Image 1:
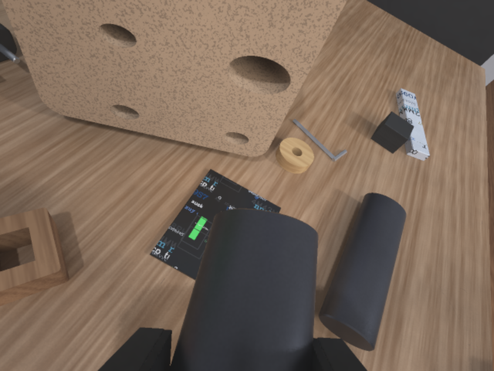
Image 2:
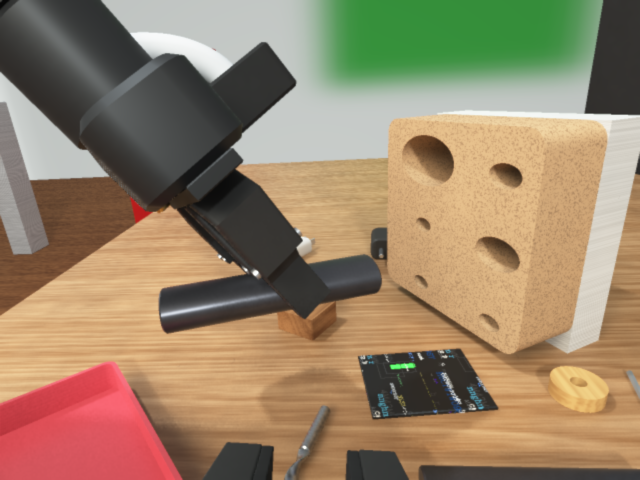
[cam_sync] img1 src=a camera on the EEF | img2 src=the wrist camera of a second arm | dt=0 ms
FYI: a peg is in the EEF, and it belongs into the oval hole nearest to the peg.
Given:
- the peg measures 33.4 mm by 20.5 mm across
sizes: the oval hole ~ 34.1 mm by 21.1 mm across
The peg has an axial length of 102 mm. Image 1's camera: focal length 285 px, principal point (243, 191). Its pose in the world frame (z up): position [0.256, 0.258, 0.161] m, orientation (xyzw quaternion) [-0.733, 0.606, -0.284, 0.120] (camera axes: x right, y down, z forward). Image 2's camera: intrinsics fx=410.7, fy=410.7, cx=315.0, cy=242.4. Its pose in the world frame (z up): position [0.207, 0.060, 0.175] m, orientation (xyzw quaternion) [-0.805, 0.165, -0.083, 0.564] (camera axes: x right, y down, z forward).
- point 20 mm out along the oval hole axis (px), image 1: (258, 101)

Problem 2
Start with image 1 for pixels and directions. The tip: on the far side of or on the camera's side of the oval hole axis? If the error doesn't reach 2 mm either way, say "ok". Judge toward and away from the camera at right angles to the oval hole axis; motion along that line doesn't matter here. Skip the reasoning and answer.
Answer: camera's side

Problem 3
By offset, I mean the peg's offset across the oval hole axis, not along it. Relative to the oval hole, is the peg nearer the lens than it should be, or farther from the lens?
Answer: Nearer
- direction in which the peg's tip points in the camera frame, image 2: [0.96, -0.15, 0.24]

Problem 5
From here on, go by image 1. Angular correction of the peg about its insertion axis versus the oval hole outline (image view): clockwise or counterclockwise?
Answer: clockwise

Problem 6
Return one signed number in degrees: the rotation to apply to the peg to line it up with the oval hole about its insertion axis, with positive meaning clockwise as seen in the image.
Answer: 15
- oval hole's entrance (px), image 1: (259, 76)

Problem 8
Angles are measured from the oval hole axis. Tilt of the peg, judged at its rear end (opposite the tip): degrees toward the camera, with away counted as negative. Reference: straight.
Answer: 2°

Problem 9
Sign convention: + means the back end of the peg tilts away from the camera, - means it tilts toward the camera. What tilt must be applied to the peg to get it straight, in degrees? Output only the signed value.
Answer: +2
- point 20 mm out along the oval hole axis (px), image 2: (471, 261)
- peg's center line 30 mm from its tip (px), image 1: (248, 326)

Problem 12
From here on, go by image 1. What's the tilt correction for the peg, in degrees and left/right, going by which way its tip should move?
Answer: 8° left

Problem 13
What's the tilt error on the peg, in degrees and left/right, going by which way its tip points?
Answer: 8° right
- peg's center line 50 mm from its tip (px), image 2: (275, 290)
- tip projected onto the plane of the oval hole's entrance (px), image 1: (266, 60)
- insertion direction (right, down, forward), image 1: [0.05, -0.83, 0.55]
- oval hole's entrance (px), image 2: (496, 254)
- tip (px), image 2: (369, 273)

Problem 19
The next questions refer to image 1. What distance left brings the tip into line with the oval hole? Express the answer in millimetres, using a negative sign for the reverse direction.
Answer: 4

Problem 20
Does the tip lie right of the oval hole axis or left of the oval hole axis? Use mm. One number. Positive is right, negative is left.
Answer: 4
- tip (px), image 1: (265, 226)

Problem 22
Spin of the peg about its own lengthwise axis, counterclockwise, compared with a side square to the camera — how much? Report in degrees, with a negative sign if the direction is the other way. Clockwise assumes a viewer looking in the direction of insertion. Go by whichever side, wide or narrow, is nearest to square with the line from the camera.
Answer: 0
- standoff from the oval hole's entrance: 91 mm
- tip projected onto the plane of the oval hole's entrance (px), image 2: (498, 240)

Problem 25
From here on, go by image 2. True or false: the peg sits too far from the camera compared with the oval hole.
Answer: False

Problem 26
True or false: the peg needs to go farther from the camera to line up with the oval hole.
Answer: True
